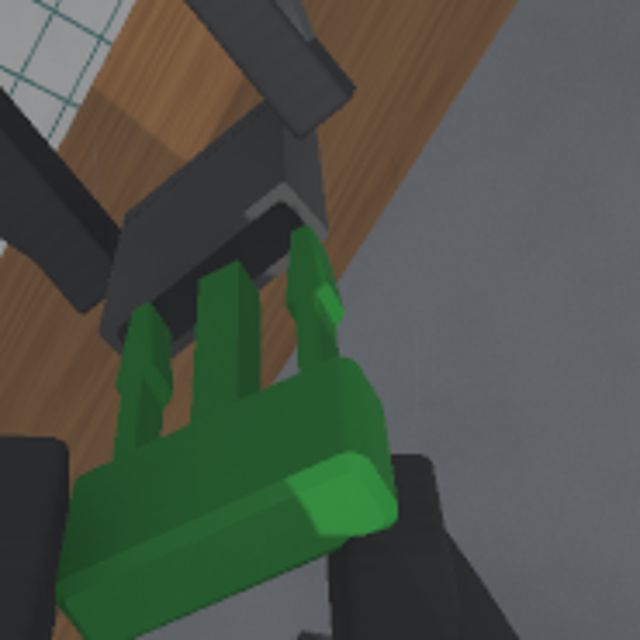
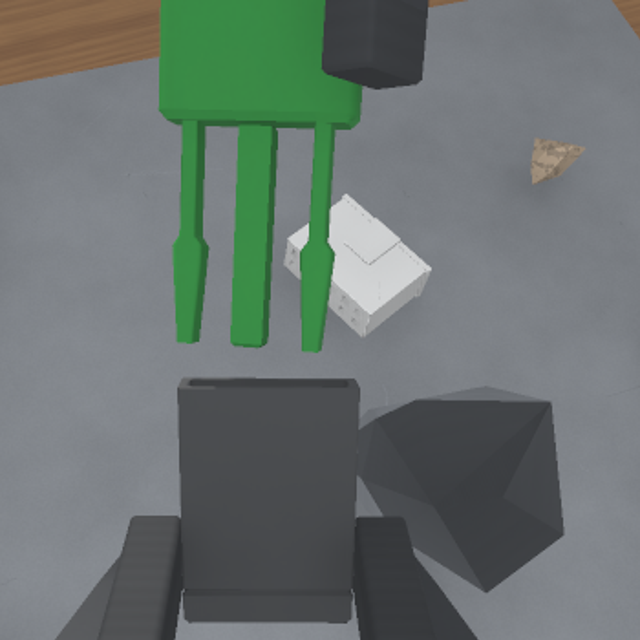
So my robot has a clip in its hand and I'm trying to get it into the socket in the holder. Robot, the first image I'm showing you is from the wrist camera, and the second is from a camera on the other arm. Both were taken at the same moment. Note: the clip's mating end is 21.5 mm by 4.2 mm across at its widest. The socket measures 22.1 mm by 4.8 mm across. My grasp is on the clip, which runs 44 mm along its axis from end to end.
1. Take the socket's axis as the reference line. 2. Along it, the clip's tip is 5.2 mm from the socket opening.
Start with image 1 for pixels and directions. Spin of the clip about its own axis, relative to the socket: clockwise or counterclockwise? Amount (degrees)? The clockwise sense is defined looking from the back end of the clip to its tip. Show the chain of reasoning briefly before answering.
Across its tip, its midline runs from (142, 327) to (320, 240)
Matched to the socket, that would run from (154, 342) to (308, 225)
So it's rolled about 12° clockwise
=> 12° clockwise
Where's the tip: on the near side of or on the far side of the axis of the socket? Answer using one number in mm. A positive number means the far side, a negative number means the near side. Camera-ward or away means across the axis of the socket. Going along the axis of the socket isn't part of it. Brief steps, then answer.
Image 1: tip at (229, 284), socket at (211, 283)
Image 2: tip at (249, 346), socket at (268, 383)
Let g be the gap along the axis, d the offset away from image 1's camera, and s the offset to the right in image 1
s ≈ 1.7 mm
In image 1 it looks 0.0 mm out along the axis: 0.38 g + 0.92 d - 0.01 s = 0.0
In image 2 it looks 5.0 mm out along the axis: 0.98 g + 0.14 d + 0.14 s = 5.0
Solving: g = 5.2 mm, d = -2.1 mm
=> -2.1
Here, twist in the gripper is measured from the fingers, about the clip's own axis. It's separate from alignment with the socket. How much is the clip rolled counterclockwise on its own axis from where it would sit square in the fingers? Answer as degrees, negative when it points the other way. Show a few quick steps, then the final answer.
Across its tip, its midline runs from (142, 327) to (320, 240)
Square in the fingers, that would run from (128, 279) to (331, 289)
So it's rolled about 32° counterclockwise
=> 32
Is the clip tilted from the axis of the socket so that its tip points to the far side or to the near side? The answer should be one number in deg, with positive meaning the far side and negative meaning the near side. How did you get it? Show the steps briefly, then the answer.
If it were straight, the clip would be seen about 22° from end-on
It's seen about 27° from end-on
Its back end leans 27 - 22 = 5° to the far side, so its tip points to the near side
=> -5
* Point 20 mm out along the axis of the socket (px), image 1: (205, 370)
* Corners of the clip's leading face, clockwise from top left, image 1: (131, 310), (309, 222), (330, 258), (153, 344)
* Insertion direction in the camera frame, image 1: [0.01, -0.41, 0.91]
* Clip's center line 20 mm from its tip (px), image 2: (256, 192)
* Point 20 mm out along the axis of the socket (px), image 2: (269, 233)
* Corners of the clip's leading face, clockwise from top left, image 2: (176, 342), (185, 340), (322, 349), (317, 352)
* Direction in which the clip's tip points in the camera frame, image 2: [-0.05, 0.97, 0.22]
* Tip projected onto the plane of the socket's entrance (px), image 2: (249, 383)
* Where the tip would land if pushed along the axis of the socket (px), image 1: (230, 264)
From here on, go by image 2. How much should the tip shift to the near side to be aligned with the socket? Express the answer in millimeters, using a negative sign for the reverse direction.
-0.3
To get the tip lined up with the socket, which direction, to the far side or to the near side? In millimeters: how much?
0.3 mm to the far side
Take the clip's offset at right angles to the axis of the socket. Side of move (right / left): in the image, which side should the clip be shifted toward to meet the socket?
Right
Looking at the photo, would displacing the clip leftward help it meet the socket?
No
